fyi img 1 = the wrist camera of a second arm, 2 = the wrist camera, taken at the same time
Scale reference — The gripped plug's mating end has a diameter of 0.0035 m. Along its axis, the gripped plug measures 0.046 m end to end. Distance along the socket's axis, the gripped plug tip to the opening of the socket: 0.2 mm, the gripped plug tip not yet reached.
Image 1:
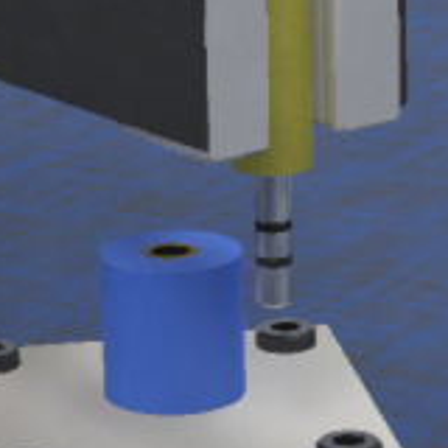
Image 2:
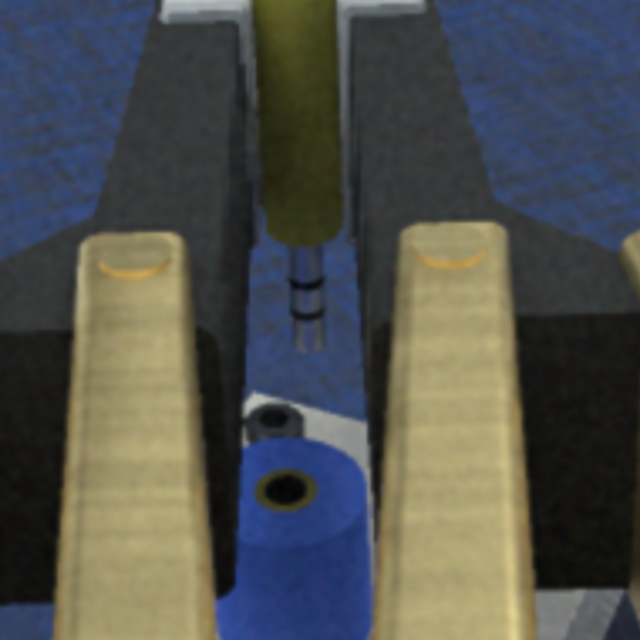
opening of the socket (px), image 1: (170, 251)
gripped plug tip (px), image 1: (274, 304)
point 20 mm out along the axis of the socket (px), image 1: (164, 59)
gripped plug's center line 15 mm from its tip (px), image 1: (271, 153)
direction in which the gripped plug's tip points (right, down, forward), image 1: [0.06, 0.95, 0.31]
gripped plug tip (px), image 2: (309, 346)
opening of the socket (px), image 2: (285, 490)
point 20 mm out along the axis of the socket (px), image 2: (272, 303)
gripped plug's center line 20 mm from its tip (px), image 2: (301, 171)
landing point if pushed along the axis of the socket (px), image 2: (309, 348)
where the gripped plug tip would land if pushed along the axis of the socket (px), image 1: (274, 305)
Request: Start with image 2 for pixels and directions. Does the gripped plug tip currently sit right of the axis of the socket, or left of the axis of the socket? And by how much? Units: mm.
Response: right, 3 mm
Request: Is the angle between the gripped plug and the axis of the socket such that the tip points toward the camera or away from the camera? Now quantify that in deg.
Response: toward, 1.0°
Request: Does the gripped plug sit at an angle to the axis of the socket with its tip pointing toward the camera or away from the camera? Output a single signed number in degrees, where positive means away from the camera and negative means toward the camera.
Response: -1.0
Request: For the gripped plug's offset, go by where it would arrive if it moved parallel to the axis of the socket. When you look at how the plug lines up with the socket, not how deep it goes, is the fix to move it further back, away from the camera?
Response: No
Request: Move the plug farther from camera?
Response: No
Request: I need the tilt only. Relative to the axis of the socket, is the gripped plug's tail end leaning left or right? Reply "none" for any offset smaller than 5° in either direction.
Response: none
